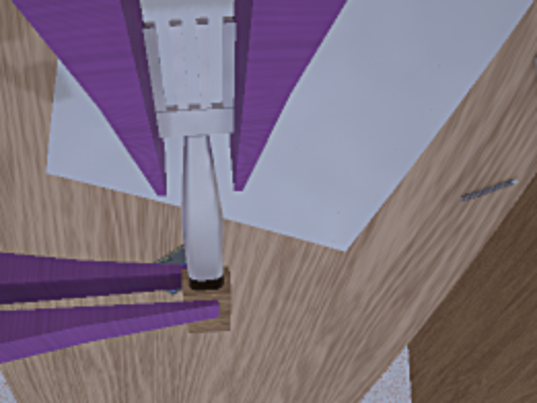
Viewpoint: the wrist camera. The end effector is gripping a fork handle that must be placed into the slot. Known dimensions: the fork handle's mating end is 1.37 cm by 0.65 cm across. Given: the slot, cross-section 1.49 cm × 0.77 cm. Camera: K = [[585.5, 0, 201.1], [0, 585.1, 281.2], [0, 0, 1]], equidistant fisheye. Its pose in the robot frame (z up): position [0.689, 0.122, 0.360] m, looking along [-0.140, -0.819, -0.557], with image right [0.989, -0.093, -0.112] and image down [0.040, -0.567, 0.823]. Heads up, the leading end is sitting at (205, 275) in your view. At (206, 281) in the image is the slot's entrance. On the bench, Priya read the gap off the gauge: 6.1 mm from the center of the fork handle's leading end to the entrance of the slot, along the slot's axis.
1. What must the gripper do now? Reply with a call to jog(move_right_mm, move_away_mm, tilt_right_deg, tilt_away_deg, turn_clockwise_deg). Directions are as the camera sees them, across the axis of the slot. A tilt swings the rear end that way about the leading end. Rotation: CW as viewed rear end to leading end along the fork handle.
jog(0.0, 0.0, 0, 0, 0)

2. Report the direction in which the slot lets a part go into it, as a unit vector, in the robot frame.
[-0.08, -0.98, -0.20]

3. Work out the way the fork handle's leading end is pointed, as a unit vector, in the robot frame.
[-0.08, -0.98, -0.20]

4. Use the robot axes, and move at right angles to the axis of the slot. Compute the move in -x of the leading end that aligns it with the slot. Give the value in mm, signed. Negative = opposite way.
0

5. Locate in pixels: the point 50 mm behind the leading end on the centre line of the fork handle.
(201, 213)

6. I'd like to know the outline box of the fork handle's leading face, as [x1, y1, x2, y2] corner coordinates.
[195, 270, 216, 280]

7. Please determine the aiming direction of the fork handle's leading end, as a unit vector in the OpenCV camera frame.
[0.03, 0.38, 0.92]

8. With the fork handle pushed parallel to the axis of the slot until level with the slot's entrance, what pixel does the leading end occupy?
(206, 281)
